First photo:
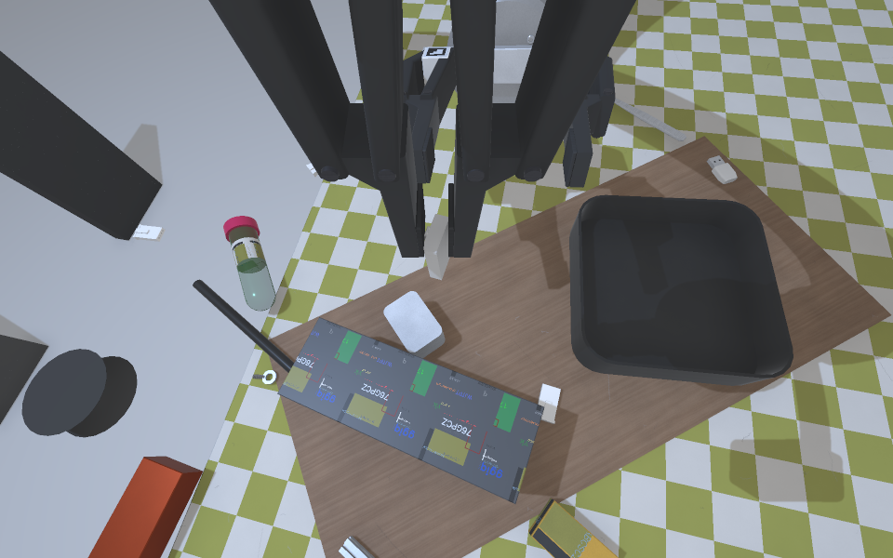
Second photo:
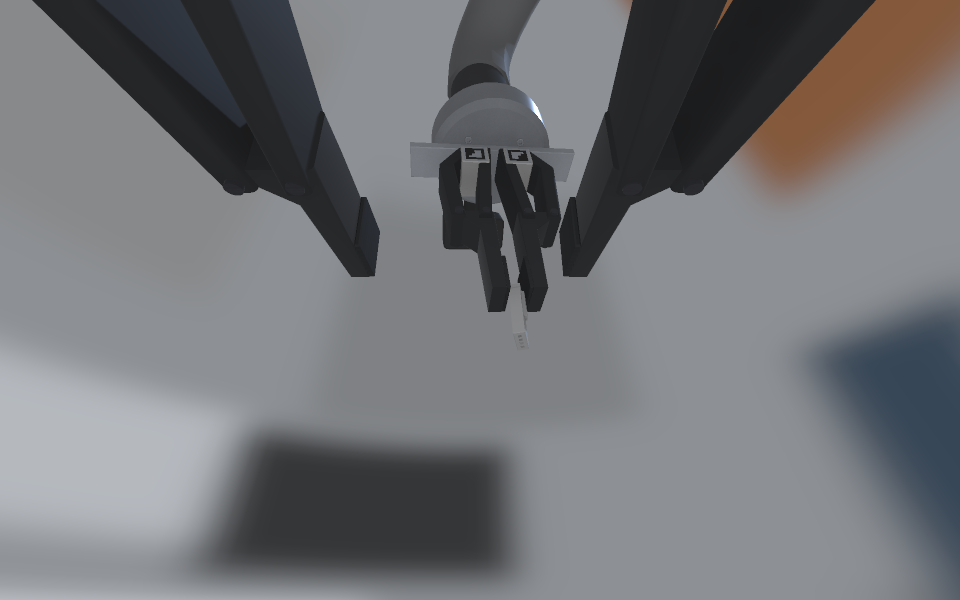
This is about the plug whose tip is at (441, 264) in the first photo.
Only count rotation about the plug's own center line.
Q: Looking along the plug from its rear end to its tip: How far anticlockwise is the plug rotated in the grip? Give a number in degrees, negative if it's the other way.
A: -18.0

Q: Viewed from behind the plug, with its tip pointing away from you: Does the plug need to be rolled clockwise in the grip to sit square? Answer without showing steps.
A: No
